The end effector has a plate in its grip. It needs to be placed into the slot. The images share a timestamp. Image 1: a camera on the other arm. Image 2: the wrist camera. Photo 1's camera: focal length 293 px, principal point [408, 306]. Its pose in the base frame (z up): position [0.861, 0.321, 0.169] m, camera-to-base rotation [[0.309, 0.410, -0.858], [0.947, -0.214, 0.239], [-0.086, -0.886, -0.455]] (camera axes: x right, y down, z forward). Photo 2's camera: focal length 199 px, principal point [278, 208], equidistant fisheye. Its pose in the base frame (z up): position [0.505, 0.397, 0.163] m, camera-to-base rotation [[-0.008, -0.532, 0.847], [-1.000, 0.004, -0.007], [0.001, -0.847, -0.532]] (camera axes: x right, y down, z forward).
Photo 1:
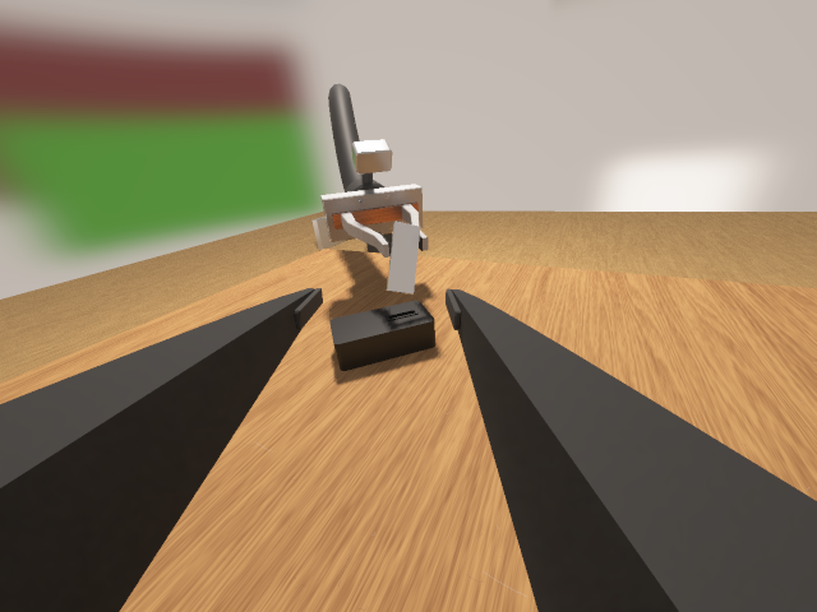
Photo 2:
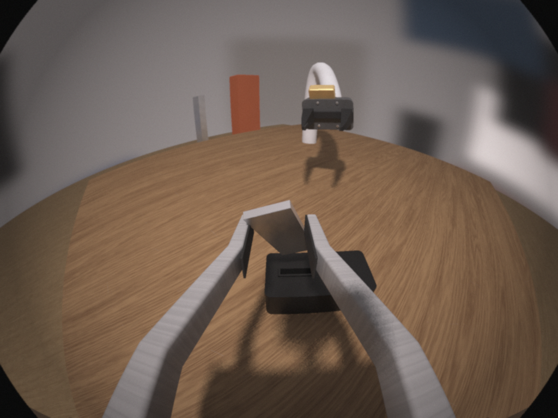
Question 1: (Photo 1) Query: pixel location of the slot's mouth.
[401, 314]
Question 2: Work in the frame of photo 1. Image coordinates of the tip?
[400, 292]
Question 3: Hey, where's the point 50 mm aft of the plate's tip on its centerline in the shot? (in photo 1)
[405, 240]
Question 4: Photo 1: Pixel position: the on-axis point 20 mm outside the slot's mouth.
[399, 296]
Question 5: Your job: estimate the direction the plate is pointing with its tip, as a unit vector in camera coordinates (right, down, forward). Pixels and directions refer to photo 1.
[-0.10, 0.99, -0.07]
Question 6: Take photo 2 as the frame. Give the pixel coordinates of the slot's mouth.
[296, 271]
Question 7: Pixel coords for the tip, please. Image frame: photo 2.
[297, 249]
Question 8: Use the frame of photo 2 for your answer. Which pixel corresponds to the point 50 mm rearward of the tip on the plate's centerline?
[276, 223]
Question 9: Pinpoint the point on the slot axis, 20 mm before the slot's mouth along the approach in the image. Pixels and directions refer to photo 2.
[297, 255]
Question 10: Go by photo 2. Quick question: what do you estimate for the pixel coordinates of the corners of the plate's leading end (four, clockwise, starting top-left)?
[281, 249], [313, 243], [314, 249], [282, 255]
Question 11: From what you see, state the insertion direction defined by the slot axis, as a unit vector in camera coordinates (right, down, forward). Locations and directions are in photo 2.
[0.00, 0.85, 0.53]
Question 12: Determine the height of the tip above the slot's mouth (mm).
24 mm
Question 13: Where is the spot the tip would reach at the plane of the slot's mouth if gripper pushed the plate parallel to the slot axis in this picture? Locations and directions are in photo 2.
[295, 269]
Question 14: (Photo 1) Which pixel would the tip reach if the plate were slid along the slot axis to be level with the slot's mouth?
[402, 315]
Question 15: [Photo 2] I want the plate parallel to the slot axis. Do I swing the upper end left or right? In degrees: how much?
right, 15.2°
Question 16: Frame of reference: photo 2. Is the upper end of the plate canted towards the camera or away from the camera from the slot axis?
towards
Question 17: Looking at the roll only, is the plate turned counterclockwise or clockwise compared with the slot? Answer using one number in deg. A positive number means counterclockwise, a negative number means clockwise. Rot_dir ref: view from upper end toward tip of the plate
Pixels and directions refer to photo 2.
-0.5
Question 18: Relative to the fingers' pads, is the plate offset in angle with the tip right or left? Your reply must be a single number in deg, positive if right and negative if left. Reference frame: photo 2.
18.8
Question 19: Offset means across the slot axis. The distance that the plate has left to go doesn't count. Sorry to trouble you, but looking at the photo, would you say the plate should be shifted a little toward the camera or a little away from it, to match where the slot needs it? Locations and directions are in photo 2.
toward
